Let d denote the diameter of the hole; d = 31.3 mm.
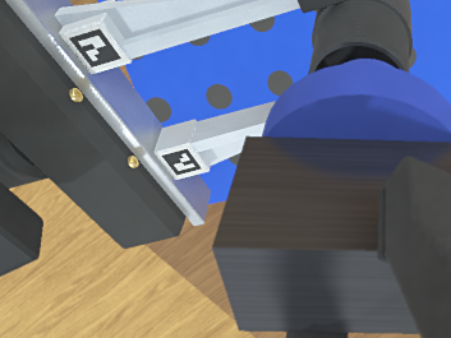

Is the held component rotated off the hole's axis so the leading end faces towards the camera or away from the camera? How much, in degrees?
Away, 1 degree

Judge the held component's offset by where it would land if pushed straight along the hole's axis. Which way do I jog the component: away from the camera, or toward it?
away

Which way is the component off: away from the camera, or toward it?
toward

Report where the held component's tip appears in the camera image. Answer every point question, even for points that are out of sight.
(367, 98)

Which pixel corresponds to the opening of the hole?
(358, 88)

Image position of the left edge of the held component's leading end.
(322, 95)

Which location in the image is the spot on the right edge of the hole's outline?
(404, 92)

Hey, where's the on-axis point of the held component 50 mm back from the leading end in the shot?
(361, 207)

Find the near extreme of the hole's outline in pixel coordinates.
(361, 45)

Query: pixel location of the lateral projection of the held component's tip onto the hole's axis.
(357, 100)

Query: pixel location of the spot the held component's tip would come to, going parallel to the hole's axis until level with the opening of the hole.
(367, 86)

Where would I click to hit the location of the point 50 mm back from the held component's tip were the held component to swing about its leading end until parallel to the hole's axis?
(360, 209)
